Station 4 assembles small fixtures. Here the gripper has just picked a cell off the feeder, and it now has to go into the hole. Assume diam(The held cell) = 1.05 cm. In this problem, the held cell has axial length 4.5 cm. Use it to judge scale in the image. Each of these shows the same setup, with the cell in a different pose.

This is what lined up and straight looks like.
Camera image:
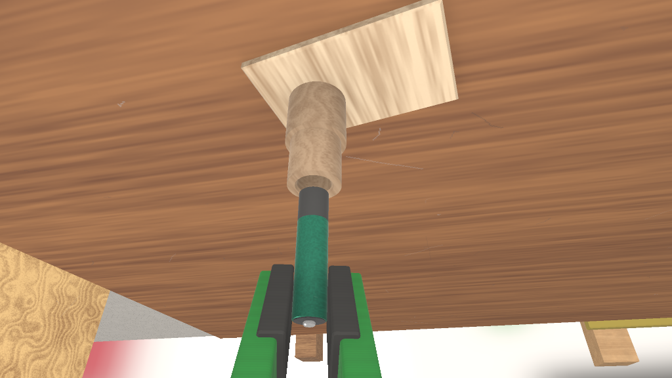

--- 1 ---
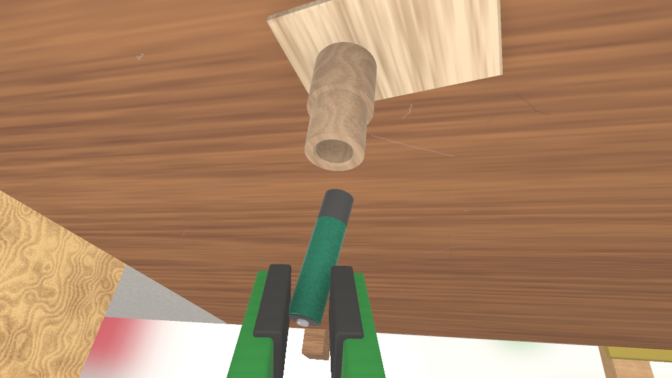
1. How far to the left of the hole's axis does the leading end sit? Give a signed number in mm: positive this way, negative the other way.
-3.6

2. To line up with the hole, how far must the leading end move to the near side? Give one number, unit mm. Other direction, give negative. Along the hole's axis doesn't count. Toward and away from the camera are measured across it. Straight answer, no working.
+16.6

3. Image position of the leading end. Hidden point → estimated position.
(339, 196)

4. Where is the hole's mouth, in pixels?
(334, 153)

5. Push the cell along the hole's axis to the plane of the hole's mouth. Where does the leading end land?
(341, 182)
